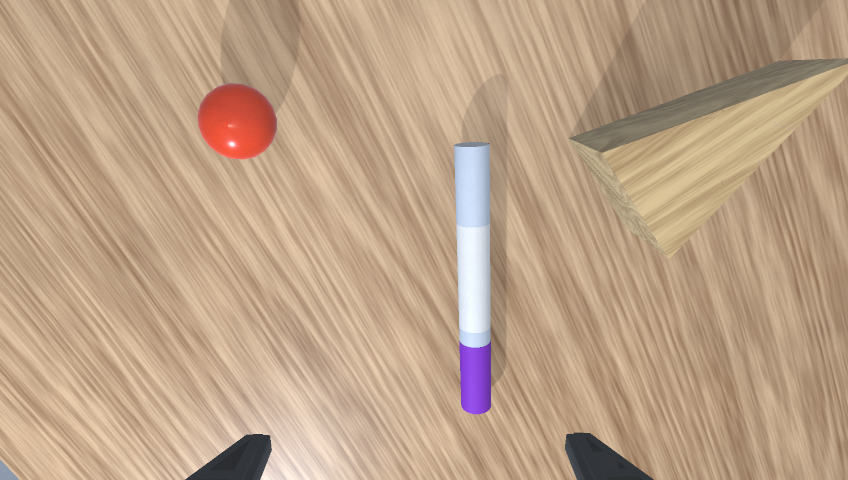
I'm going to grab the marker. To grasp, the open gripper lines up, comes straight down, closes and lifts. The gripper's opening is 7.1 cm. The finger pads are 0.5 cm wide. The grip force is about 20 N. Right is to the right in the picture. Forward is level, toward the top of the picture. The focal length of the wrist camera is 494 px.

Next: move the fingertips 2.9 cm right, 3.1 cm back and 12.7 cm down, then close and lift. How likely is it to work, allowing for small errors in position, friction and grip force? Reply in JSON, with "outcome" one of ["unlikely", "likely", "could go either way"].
{"outcome": "could go either way"}

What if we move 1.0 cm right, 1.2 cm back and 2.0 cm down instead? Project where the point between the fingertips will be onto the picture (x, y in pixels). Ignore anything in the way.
(452, 426)

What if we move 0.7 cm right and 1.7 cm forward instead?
(449, 381)

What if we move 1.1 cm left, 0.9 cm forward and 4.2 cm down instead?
(385, 324)
